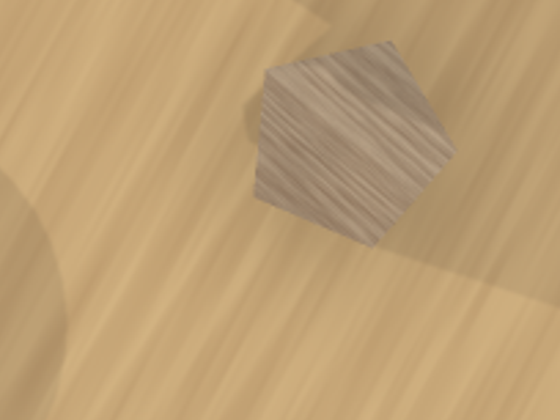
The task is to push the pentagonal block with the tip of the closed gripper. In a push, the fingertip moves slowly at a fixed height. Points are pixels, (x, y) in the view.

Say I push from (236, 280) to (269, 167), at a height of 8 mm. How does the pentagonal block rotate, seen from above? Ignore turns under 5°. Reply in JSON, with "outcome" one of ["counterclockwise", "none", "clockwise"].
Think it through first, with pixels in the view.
In the view, it goes mostly up.
The center of mass is at (346, 145).
The push's line passes left of the center of mass.
Pushing up, left of the center of mass, turns it clockwise.
Answer: {"outcome": "clockwise"}
